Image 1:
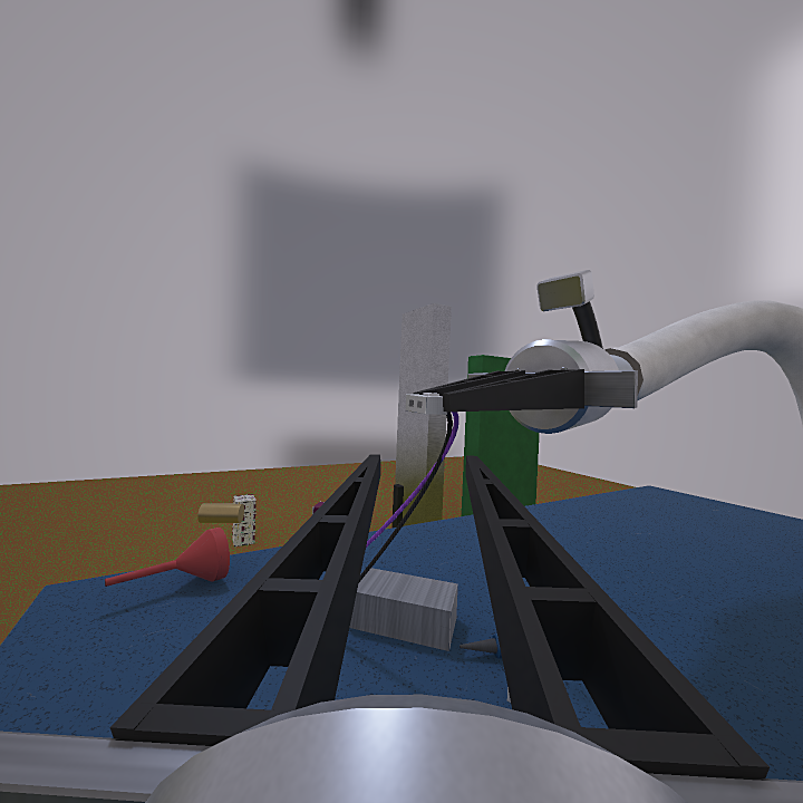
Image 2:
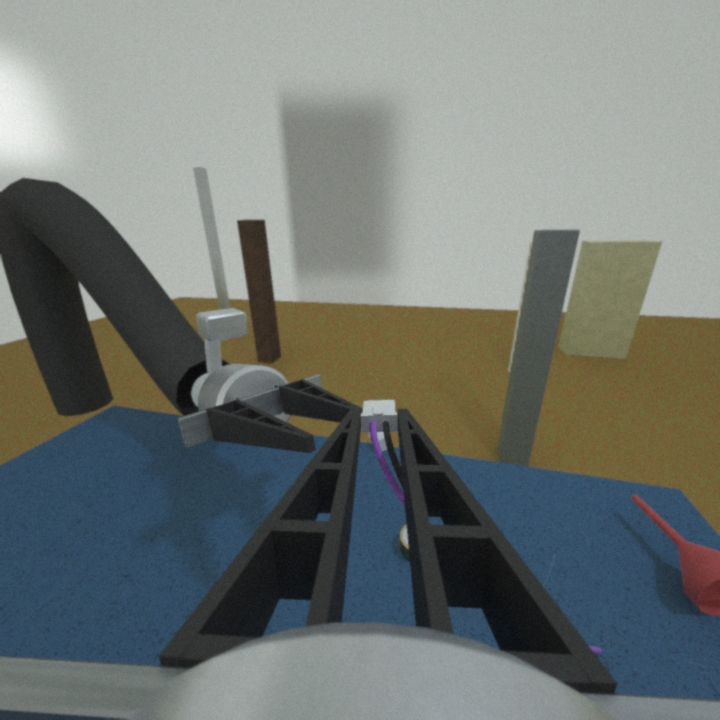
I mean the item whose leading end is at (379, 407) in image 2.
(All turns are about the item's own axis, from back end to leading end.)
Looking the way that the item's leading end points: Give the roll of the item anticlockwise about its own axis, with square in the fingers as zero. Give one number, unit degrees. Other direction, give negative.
3

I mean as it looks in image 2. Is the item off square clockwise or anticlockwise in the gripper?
Anticlockwise

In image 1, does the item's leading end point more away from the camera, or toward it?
Toward
